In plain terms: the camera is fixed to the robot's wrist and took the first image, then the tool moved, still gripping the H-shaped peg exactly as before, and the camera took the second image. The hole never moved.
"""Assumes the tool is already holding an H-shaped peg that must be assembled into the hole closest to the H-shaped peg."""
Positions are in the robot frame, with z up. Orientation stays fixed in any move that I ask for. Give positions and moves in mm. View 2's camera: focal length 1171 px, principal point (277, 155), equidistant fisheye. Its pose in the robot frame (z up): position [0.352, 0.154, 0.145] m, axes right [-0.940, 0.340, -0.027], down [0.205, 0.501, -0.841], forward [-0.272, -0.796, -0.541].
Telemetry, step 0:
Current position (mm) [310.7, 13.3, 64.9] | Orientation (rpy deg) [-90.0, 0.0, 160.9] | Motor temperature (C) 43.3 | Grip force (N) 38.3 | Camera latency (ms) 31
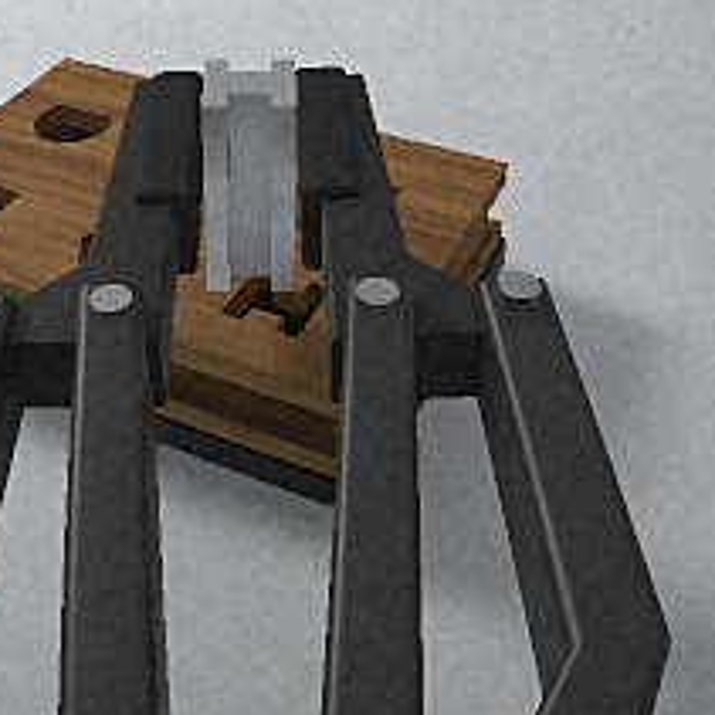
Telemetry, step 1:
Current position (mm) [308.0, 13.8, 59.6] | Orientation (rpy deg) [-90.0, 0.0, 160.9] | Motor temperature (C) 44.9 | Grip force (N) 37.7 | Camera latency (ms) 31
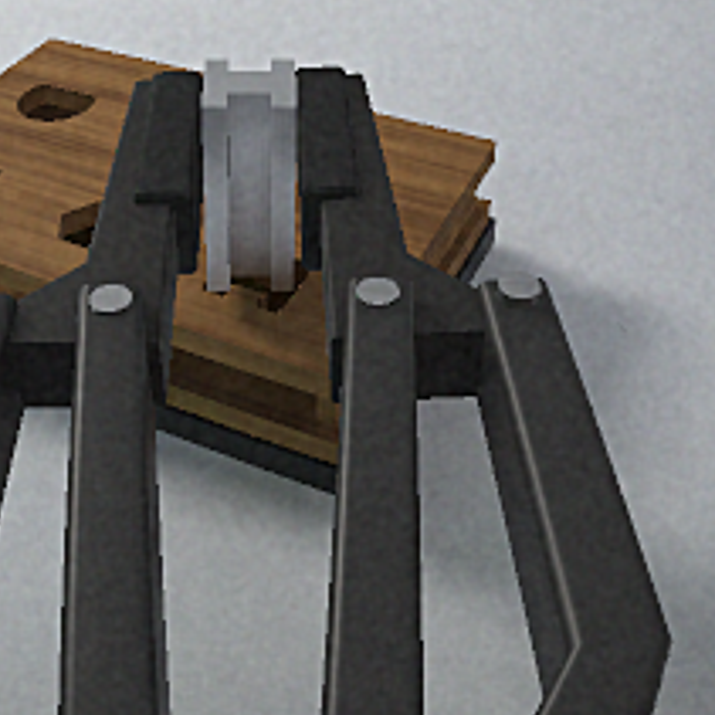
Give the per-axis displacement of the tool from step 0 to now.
[-2.7, 0.5, -5.3]

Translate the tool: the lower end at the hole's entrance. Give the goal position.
[306.5, 13.2, 56.3]
